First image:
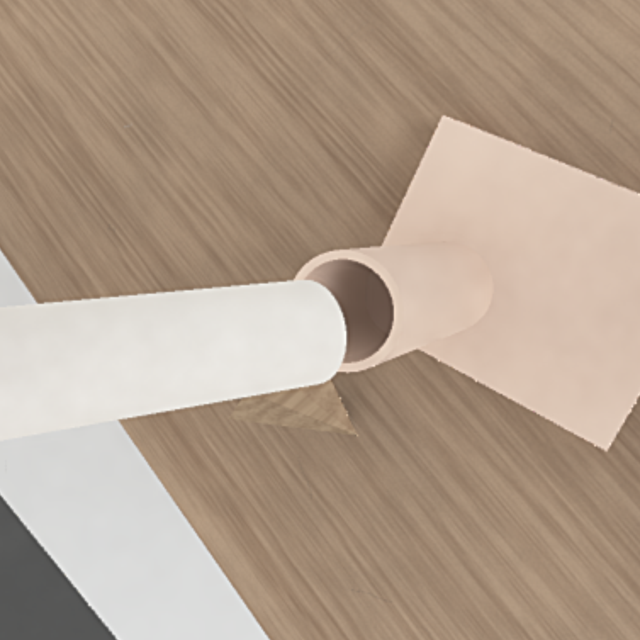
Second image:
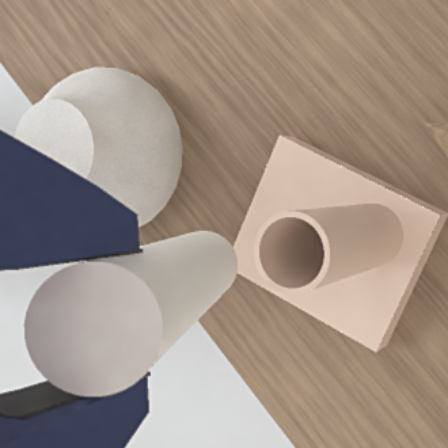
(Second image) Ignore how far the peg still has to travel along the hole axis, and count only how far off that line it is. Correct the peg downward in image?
Yes
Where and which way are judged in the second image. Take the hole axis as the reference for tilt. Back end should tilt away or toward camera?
away
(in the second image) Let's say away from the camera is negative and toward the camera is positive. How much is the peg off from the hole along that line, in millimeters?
-7.8 mm
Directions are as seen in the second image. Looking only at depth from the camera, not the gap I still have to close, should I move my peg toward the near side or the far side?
Toward the near side.
